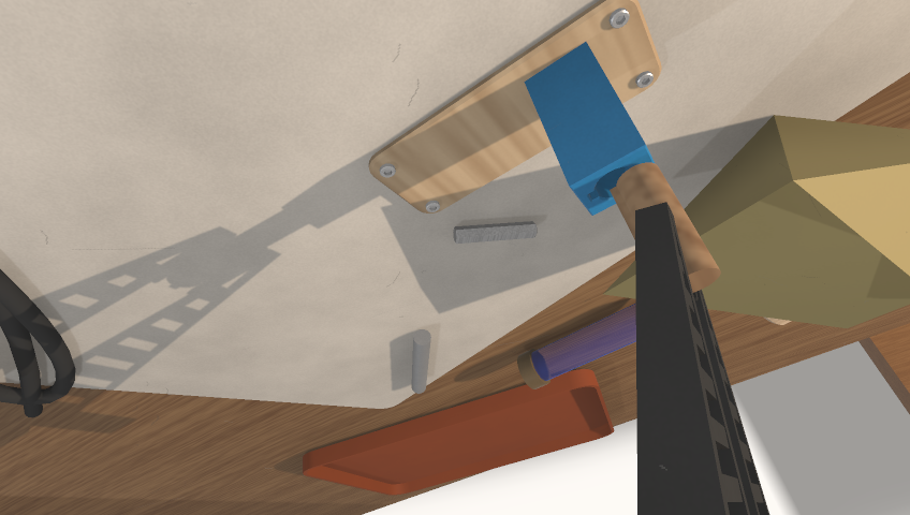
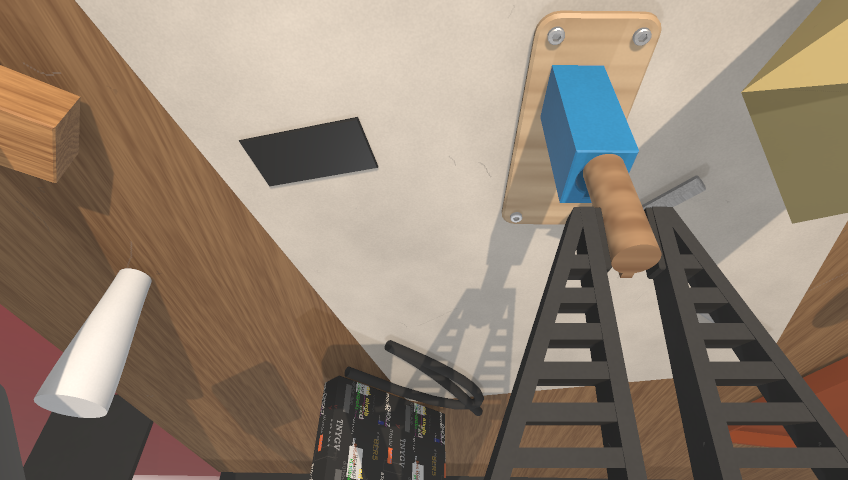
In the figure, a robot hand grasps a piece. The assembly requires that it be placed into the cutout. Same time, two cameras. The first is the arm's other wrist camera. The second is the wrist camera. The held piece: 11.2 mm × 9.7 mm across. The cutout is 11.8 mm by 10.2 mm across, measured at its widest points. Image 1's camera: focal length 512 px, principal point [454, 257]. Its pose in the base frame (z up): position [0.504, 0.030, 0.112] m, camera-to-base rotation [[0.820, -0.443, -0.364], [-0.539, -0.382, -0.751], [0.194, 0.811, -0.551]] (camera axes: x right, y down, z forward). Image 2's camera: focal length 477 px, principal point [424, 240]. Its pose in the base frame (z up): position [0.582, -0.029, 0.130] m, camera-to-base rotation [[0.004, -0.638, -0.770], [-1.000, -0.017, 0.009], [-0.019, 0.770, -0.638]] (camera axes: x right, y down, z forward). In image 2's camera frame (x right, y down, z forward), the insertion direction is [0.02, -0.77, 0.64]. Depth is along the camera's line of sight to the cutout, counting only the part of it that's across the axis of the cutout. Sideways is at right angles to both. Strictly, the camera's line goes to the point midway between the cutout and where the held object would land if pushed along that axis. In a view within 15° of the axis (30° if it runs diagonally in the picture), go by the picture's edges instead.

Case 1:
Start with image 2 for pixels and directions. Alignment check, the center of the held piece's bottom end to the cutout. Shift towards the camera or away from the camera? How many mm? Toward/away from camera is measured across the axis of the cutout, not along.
away, 4 mm

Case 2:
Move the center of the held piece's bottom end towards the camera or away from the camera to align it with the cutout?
away
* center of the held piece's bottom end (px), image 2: [603, 169]
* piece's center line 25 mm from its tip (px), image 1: [689, 270]
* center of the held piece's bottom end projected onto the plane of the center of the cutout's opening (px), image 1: [635, 174]
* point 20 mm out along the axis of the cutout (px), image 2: [616, 240]
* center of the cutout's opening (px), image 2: [597, 179]
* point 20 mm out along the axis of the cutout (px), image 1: [653, 254]
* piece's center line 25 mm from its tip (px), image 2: [632, 249]

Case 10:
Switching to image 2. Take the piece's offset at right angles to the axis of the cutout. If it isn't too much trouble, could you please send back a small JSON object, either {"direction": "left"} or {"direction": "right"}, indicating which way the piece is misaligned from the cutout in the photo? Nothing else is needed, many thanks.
{"direction": "right"}
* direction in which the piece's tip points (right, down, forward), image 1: [-0.21, -0.81, 0.54]
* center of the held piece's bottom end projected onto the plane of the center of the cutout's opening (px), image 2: [602, 166]
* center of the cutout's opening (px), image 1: [617, 183]

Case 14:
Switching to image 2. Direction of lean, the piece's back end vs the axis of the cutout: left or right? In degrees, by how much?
right, 1 degree
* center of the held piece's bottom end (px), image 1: [637, 178]
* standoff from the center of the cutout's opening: 1 mm
